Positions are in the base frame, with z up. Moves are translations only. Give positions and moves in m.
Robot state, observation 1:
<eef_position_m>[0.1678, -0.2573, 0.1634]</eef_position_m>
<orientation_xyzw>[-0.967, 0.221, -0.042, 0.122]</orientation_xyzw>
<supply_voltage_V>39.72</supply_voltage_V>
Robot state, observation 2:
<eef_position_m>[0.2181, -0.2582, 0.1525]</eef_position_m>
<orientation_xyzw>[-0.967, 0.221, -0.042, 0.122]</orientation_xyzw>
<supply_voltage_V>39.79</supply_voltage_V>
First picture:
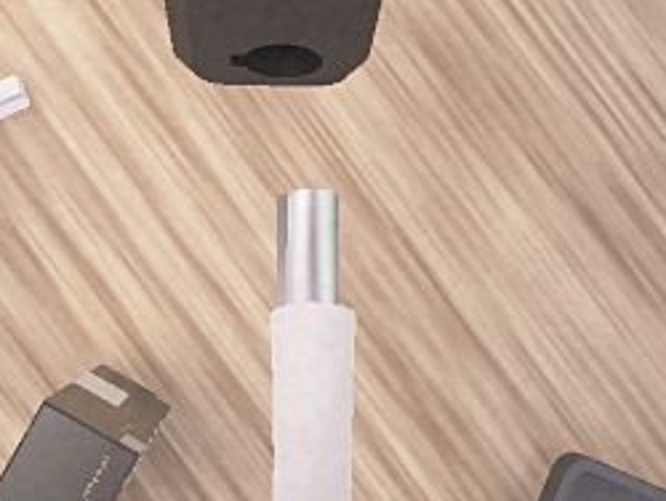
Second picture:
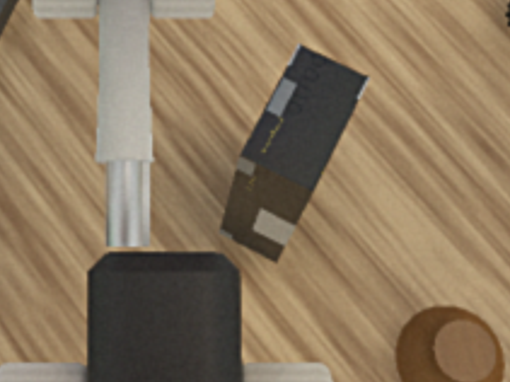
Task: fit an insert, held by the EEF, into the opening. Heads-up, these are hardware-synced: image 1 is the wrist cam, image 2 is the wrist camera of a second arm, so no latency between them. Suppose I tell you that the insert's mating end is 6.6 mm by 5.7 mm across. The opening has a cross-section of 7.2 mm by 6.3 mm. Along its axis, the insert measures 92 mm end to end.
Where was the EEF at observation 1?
[0.1678, -0.2573, 0.1634]
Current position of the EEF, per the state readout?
[0.2181, -0.2582, 0.1525]
